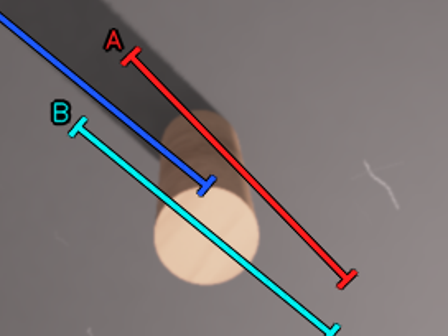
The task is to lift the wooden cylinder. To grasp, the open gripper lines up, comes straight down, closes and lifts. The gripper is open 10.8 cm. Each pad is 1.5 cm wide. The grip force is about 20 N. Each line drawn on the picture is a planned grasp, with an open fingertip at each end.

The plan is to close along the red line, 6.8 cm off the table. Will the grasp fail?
Yes
